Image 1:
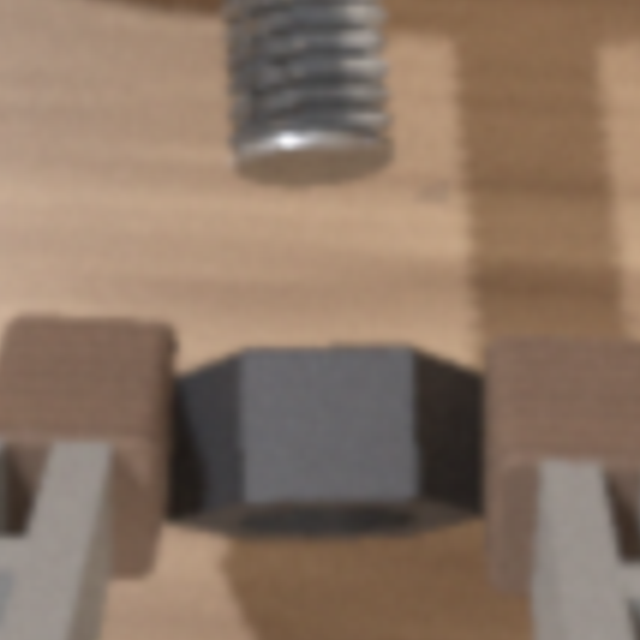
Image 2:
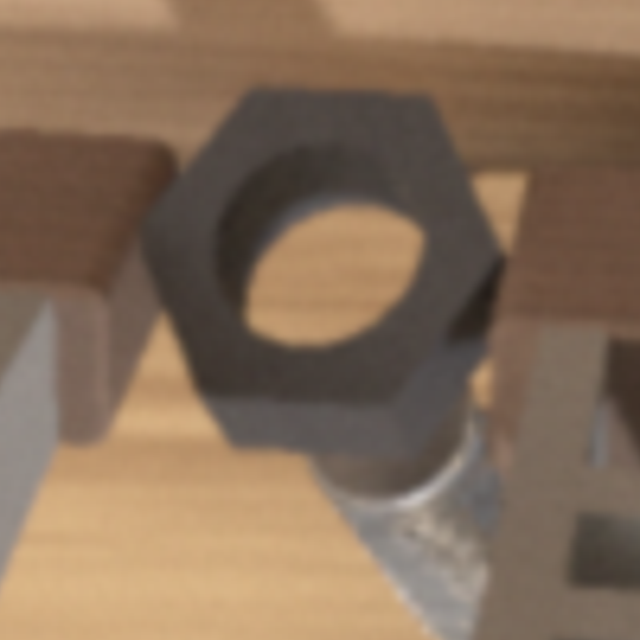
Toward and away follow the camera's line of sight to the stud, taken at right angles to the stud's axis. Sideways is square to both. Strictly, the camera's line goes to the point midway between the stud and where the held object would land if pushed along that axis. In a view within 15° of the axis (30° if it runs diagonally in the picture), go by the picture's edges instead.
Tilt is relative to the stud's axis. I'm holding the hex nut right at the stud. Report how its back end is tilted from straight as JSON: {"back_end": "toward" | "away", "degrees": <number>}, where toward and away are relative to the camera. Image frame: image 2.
{"back_end": "toward", "degrees": 2}
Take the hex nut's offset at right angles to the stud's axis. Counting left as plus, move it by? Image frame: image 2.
1.4 mm
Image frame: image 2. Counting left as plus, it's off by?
-1.4 mm
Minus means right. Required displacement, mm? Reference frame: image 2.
1.4 mm
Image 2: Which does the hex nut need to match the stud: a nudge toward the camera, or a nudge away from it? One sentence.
It needs a nudge toward the camera.
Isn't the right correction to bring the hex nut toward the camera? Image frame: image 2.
Yes
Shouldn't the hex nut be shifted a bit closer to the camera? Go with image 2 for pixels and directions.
Yes
